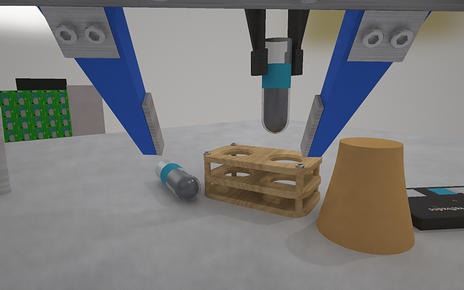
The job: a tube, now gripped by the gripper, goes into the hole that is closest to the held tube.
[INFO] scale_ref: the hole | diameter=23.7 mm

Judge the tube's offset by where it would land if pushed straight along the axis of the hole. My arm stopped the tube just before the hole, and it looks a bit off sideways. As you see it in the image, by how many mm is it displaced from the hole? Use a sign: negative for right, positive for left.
+8.8 mm
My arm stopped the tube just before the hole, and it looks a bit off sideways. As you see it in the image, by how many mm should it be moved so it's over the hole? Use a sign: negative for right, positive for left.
-8.8 mm
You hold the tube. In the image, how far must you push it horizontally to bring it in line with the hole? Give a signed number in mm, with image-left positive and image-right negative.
-8.8 mm
